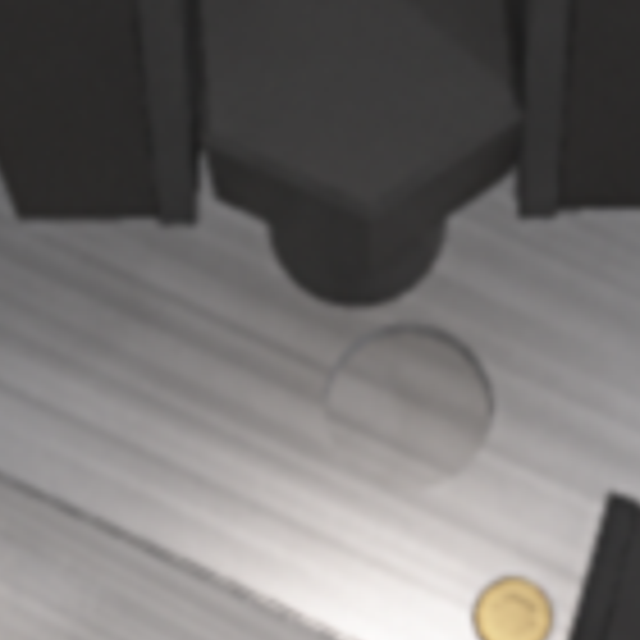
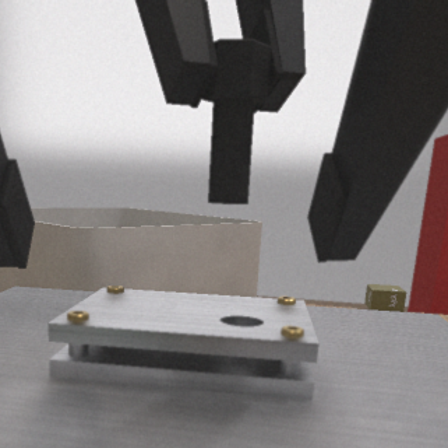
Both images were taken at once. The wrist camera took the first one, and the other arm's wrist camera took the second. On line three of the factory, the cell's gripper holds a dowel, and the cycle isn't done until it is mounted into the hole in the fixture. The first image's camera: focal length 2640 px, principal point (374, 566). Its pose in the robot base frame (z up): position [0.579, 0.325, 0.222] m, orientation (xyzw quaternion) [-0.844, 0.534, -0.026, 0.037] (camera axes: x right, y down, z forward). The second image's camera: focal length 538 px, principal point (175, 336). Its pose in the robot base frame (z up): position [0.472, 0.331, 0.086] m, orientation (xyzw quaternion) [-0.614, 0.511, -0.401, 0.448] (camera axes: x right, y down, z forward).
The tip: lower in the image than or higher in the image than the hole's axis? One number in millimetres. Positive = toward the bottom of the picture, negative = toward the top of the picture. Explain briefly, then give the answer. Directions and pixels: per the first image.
Tip at (356, 219), hole at (408, 405)
Gap along the axis ≈ 28.2 mm
Pushed straight in, it lands at (358, 315)
Its miss has a component of 90.2 px toward the top of the picture
Scale that way ≈ 15.24 px/mm
Offset = 90.2 / 15.24 = 5.9 mm
Final answer: -5.9

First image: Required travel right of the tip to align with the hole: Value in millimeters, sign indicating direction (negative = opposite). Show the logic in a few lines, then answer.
Tip at (356, 219), hole at (408, 405)
Gap along the axis ≈ 28.2 mm
Pushed straight in, it lands at (358, 315)
Its miss has a component of 50.3 px left
Scale that way ≈ 15.41 px/mm
Offset = 50.3 / 15.41 = 3.3 mm
Final answer: 3.3
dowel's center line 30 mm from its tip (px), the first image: (355, 65)
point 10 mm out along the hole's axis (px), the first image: (411, 381)
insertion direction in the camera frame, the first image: [0.00, 0.09, 1.00]
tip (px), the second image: (227, 203)
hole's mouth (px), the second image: (241, 321)
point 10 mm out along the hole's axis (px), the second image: (244, 281)
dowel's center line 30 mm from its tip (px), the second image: (235, 68)
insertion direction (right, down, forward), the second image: [-0.03, 0.96, 0.28]
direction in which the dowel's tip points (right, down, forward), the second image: [-0.03, 0.96, 0.28]
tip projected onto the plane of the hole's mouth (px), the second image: (221, 315)

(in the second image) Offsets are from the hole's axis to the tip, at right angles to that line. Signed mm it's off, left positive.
5.3 mm
